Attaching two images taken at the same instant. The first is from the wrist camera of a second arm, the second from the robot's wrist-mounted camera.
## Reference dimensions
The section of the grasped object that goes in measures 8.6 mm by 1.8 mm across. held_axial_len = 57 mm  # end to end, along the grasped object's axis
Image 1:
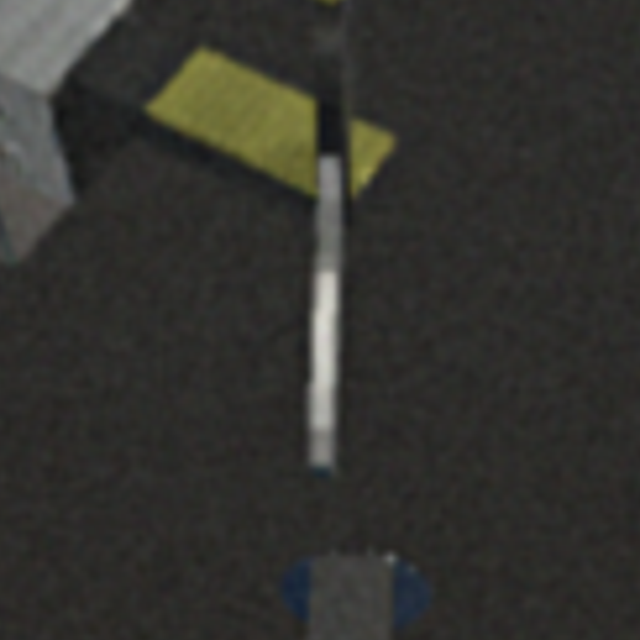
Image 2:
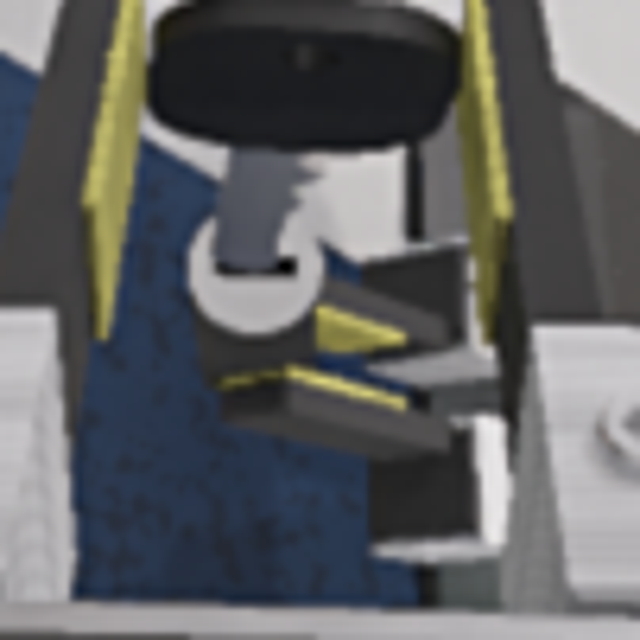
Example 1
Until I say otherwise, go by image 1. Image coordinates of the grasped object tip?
(320, 471)
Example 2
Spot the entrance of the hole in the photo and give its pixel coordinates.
(355, 594)
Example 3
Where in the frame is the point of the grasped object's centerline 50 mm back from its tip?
(336, 50)
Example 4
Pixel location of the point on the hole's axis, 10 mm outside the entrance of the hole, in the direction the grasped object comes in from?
(360, 505)
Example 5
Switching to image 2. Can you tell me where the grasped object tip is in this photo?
(250, 261)
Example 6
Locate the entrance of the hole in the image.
(255, 267)
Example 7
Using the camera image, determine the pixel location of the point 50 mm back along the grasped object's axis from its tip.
(308, 52)
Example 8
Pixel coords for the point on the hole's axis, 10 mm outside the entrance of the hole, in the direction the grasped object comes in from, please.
(254, 236)
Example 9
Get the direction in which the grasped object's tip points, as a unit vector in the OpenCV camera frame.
[-0.12, 0.40, 0.91]
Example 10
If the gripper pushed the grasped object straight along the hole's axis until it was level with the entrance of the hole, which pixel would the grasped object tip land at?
(252, 303)
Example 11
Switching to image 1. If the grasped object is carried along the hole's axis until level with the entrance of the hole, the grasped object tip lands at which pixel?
(312, 594)
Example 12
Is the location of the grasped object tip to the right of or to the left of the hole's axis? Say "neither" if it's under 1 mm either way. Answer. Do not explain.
Left
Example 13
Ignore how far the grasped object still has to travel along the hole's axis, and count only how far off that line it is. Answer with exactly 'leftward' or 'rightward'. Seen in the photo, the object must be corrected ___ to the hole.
rightward
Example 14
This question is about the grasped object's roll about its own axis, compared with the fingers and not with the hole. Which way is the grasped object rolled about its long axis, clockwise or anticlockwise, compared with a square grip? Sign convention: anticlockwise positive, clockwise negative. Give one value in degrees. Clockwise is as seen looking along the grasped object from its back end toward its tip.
0
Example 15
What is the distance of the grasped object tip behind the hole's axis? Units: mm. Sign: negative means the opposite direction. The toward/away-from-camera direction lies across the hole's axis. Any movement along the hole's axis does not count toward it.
1
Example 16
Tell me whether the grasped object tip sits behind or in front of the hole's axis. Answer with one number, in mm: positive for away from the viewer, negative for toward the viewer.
1
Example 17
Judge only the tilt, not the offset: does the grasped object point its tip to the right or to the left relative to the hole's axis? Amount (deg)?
Right, 1 deg
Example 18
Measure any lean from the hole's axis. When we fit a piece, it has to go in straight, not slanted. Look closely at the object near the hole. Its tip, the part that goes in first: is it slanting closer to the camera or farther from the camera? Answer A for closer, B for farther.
B
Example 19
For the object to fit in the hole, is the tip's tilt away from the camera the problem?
Yes
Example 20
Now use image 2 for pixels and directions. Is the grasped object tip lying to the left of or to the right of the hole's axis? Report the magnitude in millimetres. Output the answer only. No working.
Left, 1 mm
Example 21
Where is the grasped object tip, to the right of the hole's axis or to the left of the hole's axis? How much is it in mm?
Left, 1 mm
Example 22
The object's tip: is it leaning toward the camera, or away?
away
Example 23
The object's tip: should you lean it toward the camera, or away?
toward
